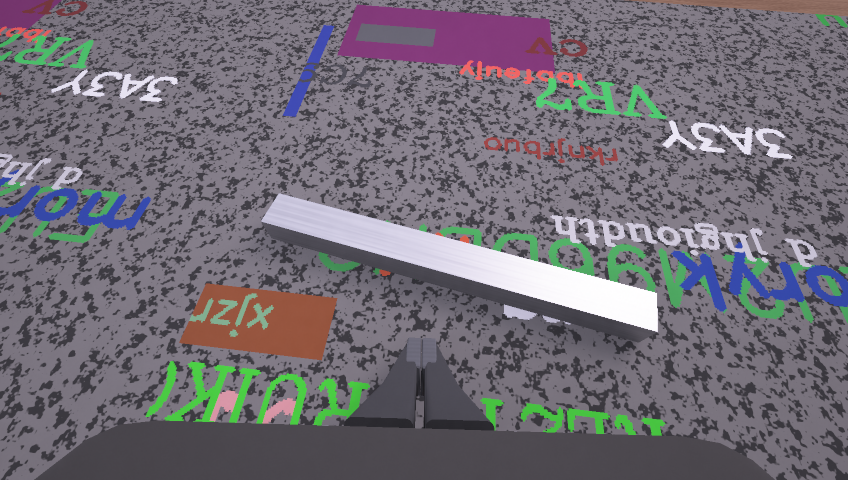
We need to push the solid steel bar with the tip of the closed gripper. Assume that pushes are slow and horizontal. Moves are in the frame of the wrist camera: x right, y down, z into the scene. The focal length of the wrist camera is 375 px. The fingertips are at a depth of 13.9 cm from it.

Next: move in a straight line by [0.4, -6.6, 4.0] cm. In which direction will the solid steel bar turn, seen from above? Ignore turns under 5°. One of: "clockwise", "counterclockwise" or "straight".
clockwise

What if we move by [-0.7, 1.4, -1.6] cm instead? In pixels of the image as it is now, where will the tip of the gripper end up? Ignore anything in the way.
[401, 407]
